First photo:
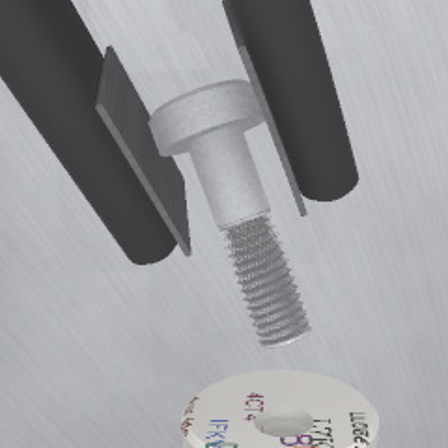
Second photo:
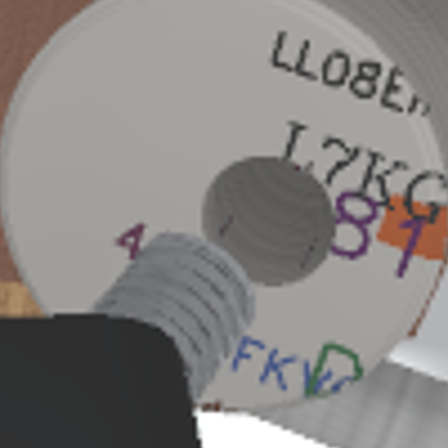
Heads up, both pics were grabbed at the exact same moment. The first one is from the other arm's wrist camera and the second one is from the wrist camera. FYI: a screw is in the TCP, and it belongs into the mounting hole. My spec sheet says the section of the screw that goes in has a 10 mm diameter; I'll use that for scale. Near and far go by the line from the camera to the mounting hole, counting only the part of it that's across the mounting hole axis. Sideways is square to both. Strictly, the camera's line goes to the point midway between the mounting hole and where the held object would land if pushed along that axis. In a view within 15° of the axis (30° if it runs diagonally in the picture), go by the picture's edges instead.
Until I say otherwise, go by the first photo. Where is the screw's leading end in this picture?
(286, 339)
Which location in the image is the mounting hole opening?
(283, 421)
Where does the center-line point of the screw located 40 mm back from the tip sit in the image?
(209, 125)
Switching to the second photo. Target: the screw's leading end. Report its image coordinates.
(198, 285)
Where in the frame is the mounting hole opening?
(268, 222)
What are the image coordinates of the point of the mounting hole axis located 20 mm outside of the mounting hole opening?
(208, 325)
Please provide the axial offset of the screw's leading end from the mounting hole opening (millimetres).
15.7 mm
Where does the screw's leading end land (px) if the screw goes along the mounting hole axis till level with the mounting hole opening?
(245, 208)
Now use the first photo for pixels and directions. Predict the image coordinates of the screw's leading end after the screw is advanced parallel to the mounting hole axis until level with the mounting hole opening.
(286, 416)
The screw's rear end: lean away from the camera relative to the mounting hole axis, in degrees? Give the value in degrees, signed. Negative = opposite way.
+9
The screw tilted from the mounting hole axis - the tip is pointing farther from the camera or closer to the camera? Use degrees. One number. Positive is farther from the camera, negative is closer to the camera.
-9
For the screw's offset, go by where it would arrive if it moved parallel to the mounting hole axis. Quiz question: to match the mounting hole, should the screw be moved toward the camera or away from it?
Toward it
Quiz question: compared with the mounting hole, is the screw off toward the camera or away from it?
Away from it
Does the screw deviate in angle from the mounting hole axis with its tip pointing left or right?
right
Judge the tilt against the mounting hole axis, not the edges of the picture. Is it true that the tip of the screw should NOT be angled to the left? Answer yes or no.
no
